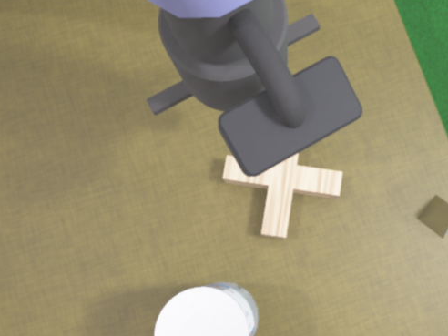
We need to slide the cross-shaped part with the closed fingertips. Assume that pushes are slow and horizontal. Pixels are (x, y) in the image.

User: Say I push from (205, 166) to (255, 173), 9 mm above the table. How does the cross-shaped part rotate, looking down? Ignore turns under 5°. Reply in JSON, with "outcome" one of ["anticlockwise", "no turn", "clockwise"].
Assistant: {"outcome": "no turn"}
